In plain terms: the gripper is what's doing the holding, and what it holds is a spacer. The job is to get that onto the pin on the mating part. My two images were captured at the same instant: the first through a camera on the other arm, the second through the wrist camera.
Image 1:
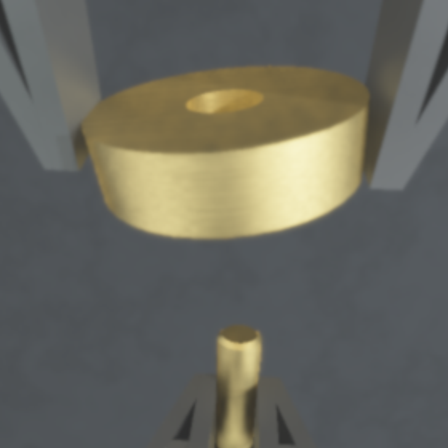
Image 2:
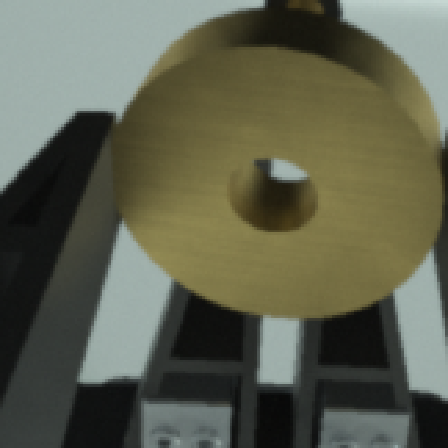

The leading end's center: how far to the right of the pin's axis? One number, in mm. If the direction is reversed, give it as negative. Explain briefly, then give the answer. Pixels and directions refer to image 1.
Leading end at (232, 174), pin at (239, 333)
Gap along the axis ≈ 28.1 mm
Pushed straight on, it lands at (227, 333)
Its miss has a component of 12.1 px to the left
Scale that way ≈ 5.43 px/mm
Offset = 12.1 / 5.43 = 2.2 mm
Answer: -2.2
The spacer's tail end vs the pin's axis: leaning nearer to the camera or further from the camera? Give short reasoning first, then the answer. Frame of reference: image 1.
If it were straight, the spacer would be seen about 77° from end-on
It's seen about 68° from end-on
Its tail end leans 77 - 68 = 9° nearer to the camera, so its leading end points further from the camera
Answer: Nearer
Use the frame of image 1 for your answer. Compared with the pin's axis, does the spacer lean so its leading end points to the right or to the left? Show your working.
Leading end at (232, 174)
10 mm back along its center line: (224, 100)
If it were straight, that would be at (235, 98)
The difference has a component of 10.4 px to the left
At about 7.43 px/mm, that's 10.4 / 7.43 = 1.4 mm
Its tail end leans asin(1.4 / 10) = 8° that way, so its leading end points to the right
Answer: Right
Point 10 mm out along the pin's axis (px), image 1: (242, 284)
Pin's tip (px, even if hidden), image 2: (303, 66)
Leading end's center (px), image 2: (286, 145)
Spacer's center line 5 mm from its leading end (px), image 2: (279, 170)
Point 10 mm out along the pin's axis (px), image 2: (304, 90)
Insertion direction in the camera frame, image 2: [-0.02, -0.34, 0.94]
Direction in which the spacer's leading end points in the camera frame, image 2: [0.13, -0.47, 0.87]
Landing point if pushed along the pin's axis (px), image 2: (289, 66)
